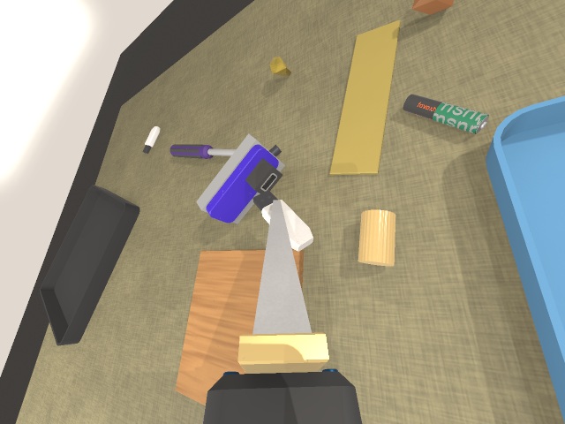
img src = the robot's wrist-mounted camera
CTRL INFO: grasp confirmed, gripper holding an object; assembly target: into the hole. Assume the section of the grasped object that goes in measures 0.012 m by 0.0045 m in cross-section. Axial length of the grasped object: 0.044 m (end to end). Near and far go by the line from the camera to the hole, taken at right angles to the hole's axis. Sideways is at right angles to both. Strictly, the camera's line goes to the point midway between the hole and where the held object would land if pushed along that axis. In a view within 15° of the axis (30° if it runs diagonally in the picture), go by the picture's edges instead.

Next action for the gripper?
Tilt the object's back end 5 degrees toward the camera, pivoting on its tip. Roll it 38 degrees counterclockwise, as seen from its back end. Move the object 10 mm up in the image and 14 mm away from the camera. Then guide it straight in.
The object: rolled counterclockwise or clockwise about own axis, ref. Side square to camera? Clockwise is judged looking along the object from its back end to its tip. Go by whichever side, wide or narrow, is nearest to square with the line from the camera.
clockwise
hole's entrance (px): [269, 182]
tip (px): [261, 195]
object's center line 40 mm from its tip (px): [300, 239]
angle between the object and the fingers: 34 degrees
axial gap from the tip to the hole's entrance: 16 mm
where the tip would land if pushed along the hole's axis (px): [248, 182]
